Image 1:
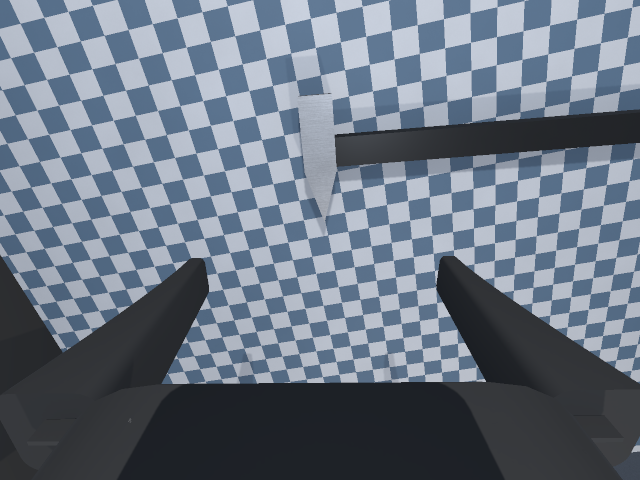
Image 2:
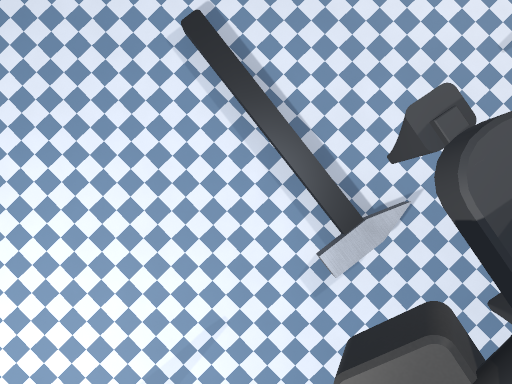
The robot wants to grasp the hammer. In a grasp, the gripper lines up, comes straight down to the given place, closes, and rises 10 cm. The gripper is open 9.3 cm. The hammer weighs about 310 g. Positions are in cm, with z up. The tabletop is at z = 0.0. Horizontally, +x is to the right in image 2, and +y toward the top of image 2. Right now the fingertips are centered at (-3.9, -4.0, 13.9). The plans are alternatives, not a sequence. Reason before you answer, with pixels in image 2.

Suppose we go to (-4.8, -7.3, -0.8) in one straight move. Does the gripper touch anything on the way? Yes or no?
Path of the gripper's tip: (450, 225) to (370, 256)
Height above the table: 13.9 cm to -0.8 cm
After 12.7 cm, a finger hits the hammer at (338, 205).
Answer: Yes

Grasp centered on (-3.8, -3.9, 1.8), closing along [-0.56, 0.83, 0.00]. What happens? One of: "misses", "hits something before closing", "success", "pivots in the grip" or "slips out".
Open fingertips: (358, 170) and (422, 264)
Their height above the table: 1.8 cm
Way in: clear.
The fingers overlap it by 0.5 cm from their tips.
Width at the pads: 1.6 cm
Once gripped, the pads press on it about 15° from head-on.
Weight: about 310 g
Center of mass: (345, 222), 3.5 cm horizontally from the middle of where it's gripped
The pads can hold that.
Answer: success

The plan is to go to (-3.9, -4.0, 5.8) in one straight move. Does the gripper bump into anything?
Path of the gripper's tip: (450, 225) to (404, 220)
Height above the table: 13.9 cm to 5.8 cm
Nothing is in the way.
Answer: No.
